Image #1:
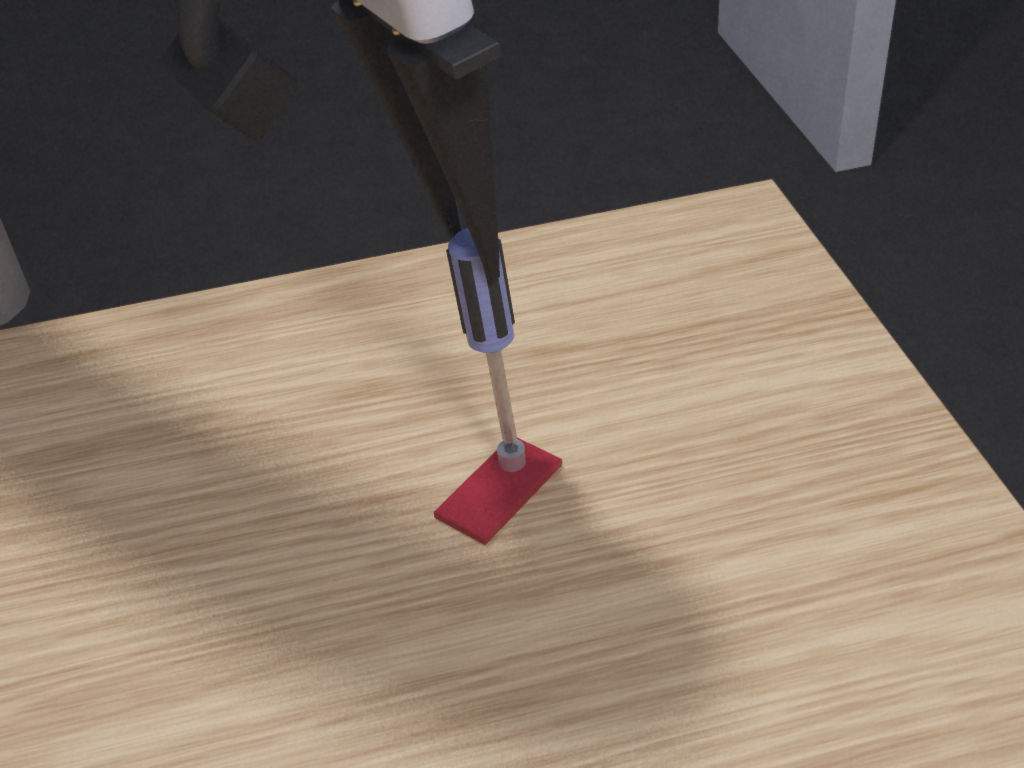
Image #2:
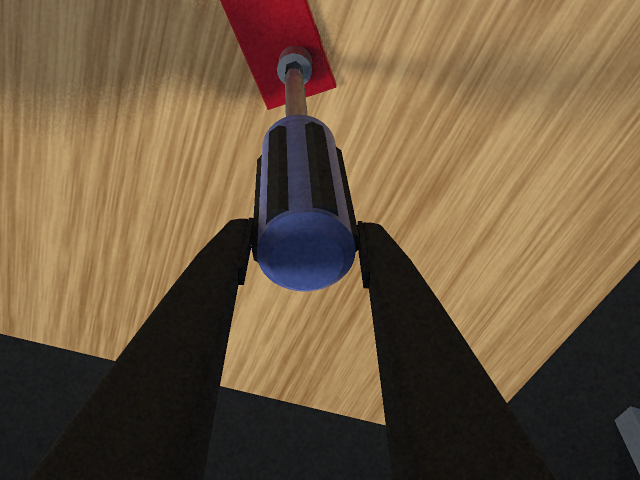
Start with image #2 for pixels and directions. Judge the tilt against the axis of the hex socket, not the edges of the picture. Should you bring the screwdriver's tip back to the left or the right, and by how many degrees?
The right, 4.1°

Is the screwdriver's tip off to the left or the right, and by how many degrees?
The left, 4.1°

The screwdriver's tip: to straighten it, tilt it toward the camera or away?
Toward, by 2.4°.

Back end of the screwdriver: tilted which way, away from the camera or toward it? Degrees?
Toward the camera, 2.4°

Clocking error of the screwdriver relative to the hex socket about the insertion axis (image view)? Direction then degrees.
CW 21.7 deg
